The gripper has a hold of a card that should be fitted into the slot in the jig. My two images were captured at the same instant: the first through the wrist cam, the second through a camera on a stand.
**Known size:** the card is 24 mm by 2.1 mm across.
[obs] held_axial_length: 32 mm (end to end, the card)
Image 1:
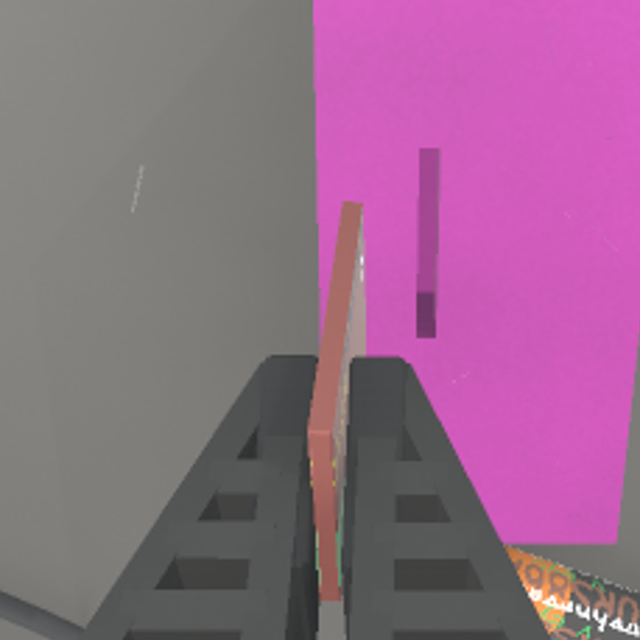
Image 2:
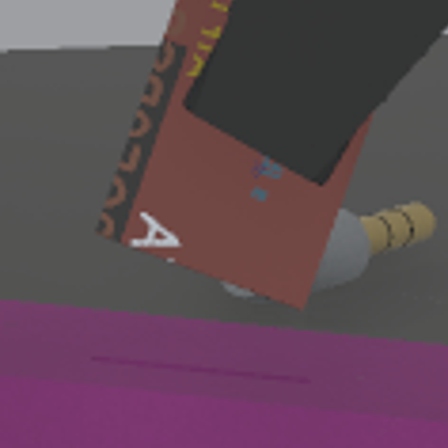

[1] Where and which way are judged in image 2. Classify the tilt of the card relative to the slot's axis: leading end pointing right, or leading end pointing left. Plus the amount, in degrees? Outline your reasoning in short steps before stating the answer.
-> Leading end at (198,270)
10 mm back along its center line: (228,187)
If it were straight, that would be at (204,181)
The difference has a component of 24.0 px right
At about 9.21 px/mm, that's 24.0 / 9.21 = 2.6 mm
Its back end leans asin(2.6 / 10) = 15° that way, so its leading end points left
Final answer: Left, 15°

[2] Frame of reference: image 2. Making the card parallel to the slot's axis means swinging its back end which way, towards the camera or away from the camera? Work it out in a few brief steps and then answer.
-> If it were straight, the card would be seen about 78° from end-on
It's seen about 75° from end-on
Its back end leans 78 - 75 = 3° towards the camera, so its leading end points away from the camera
Final answer: Away

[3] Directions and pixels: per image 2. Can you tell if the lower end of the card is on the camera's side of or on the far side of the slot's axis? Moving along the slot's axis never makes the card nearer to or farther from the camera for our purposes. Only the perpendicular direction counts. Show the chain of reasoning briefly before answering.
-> Image 2: leading end at (198,270), slot at (200,369)
Image 1: leading end at (355,289), slot at (427,246)
Let g be the gap along the axis, d the offset away from image 2's camera, and s the offset to the right in image 2
s ≈ -0.9 mm
In image 2 it looks 10.8 mm out along the axis: 0.97 g + 0.22 d = 10.8
In image 1 it looks -8.0 mm across the axis (right is positive): 1.0 d + 0.01 s = -8.0
Solving: g = 12.9 mm, d = -8.0 mm
Final answer: Camera's side
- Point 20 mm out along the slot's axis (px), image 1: (430,323)
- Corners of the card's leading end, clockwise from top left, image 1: (342,200), (363,201), (367,368), (348,368)
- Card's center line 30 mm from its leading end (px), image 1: (327,506)
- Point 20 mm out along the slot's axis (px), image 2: (211,194)
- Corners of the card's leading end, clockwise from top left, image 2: (96,229), (303,306), (302,311), (94,234)
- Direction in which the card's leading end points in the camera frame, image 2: [-0.29, 0.94, 0.17]
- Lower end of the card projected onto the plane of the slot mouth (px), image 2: (191,385)
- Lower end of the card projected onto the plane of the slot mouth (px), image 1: (360,242)
